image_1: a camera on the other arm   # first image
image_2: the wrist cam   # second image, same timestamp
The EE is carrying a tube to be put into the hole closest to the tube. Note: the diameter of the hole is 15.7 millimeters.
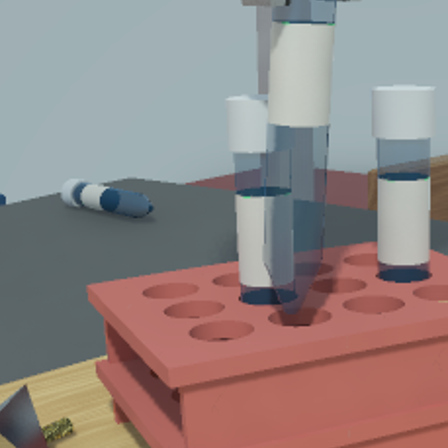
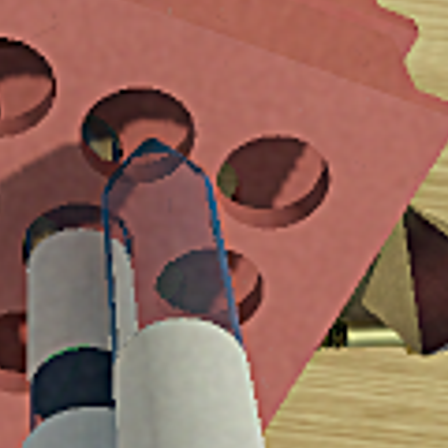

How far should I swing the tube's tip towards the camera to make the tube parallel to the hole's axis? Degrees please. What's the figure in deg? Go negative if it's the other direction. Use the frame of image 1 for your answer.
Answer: 2

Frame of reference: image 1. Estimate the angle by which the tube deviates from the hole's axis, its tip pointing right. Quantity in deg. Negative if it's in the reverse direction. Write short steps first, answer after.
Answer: Tip at [291, 311]
50 mm back along its center line: [299, 106]
If it were straight, that would be at [284, 105]
The difference has a component of 14.8 px right
At about 4.34 px/mm, that's 14.8 / 4.34 = 3.4 mm
Its rear end leans asin(3.4 / 50) = 4° that way, so its tip points left
Final answer: -4

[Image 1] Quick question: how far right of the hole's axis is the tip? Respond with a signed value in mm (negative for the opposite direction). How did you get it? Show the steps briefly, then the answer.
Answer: Tip at [291, 311], hole at [299, 316]
Gap along the axis ≈ 1.6 mm
Pushed straight in, it lands at [291, 317]
Its miss has a component of 8.4 px left
Scale that way ≈ 4.09 px/mm
Offset = 8.4 / 4.09 = 2.1 mm
Final answer: -2.1

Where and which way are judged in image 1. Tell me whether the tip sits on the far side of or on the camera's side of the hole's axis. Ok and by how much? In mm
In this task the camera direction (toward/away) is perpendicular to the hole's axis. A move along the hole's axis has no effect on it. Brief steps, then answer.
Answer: Image 1: tip at [291, 311], hole at [299, 316]
Image 2: tip at [151, 149], hole at [137, 136]
Let g be the gap along the axis, d the offset away from image 1's camera, and s the offset to the right in image 1
s ≈ -2.1 mm
In image 1 it looks 1.3 mm out along the axis: 0.96 g + 0.3 d = 1.3
In image 2 it looks 1.7 mm across the axis (right is positive): -0.81 d - 0.59 s = 1.7
Solving: g = 1.5 mm, d = -0.6 mm
Final answer: Camera's side, 0.6 mm
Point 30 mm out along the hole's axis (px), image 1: [295, 195]
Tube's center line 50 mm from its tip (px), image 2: [183, 397]
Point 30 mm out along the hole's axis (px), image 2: [156, 282]
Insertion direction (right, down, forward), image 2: [-0.01, -0.43, 0.90]
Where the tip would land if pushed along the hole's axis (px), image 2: [150, 143]
